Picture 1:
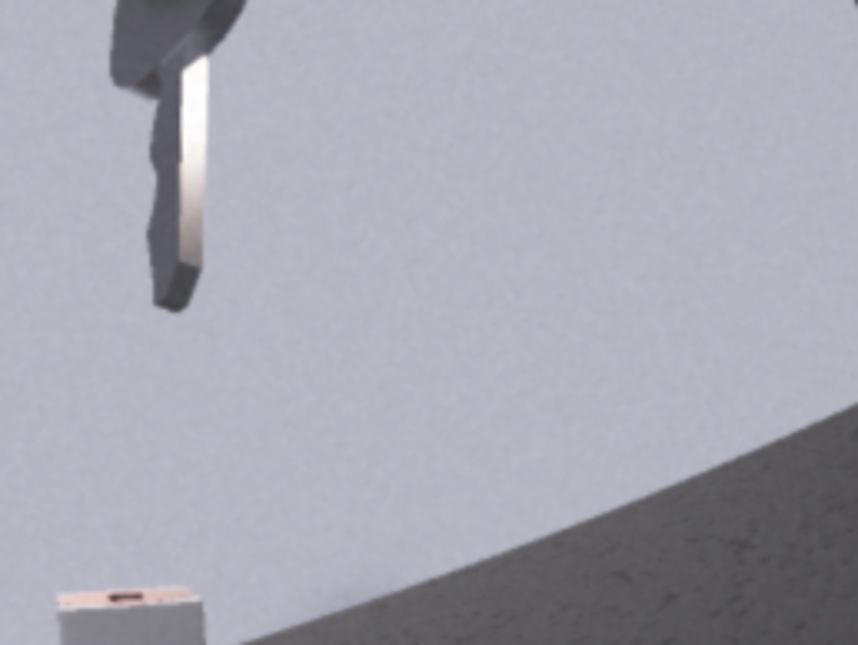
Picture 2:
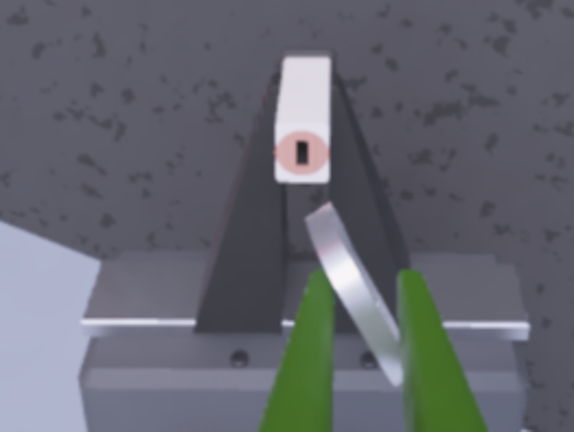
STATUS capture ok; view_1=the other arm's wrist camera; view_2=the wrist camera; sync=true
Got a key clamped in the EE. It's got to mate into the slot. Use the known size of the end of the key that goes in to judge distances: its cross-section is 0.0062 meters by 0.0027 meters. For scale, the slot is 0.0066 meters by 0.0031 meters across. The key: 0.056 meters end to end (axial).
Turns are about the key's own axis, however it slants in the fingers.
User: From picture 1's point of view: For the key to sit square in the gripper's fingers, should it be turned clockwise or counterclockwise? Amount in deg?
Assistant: counterclockwise, 30 deg
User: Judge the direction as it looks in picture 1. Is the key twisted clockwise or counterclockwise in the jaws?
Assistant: clockwise
